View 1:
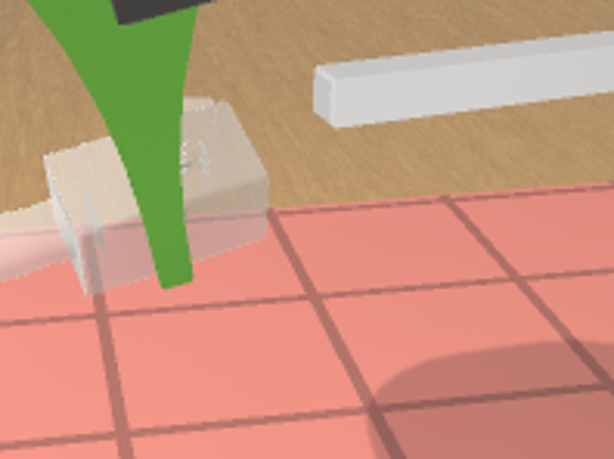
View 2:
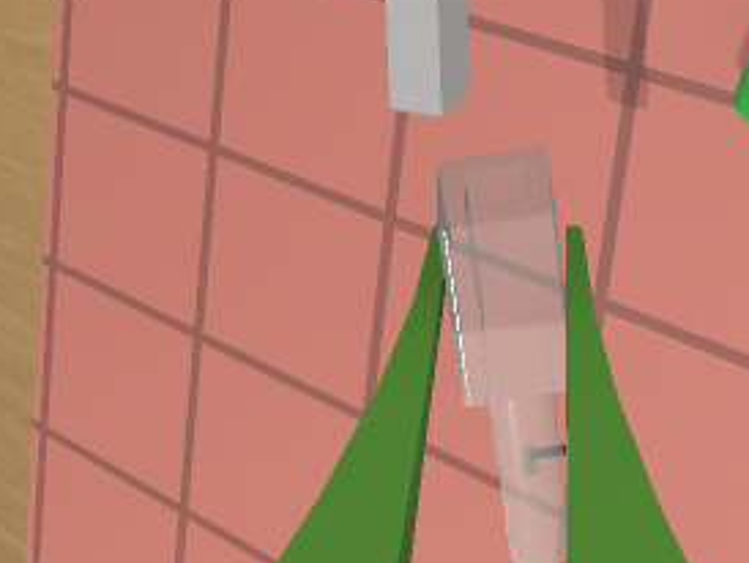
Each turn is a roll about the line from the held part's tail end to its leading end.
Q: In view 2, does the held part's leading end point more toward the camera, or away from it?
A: Toward
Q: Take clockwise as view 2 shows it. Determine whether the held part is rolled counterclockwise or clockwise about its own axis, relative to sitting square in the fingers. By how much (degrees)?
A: Counterclockwise, 6.4°
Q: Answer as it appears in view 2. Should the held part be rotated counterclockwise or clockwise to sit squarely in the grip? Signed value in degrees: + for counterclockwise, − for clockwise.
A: -6.4
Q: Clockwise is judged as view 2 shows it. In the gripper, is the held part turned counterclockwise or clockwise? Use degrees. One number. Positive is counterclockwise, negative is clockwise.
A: 6.4
